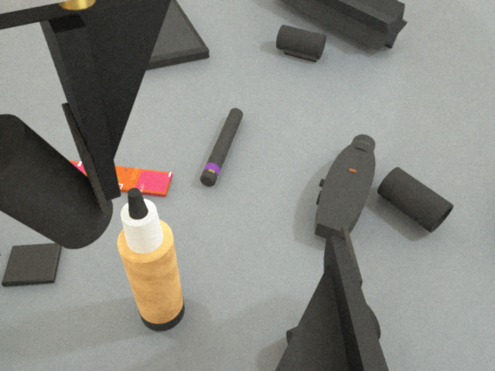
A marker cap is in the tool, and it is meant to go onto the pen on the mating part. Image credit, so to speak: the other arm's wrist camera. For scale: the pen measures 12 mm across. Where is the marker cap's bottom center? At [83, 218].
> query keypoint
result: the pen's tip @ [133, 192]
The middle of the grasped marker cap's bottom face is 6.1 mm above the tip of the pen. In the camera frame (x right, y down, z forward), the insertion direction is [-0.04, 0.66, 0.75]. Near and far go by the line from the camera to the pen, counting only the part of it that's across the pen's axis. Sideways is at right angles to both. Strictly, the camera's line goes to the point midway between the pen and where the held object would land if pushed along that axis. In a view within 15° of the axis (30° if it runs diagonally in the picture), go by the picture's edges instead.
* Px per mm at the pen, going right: 3.5
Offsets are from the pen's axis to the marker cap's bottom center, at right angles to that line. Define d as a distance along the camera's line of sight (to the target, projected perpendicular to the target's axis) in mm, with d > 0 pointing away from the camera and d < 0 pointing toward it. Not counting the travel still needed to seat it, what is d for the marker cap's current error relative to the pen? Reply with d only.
-9.3
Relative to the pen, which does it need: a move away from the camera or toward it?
away
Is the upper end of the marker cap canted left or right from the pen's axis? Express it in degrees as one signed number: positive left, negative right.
21
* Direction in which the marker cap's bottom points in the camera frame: [0.28, 0.48, 0.83]
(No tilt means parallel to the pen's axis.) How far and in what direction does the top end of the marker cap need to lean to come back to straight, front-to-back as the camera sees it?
3° away from the camera
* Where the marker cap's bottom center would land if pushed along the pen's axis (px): [89, 232]
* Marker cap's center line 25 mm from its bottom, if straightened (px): [55, 148]
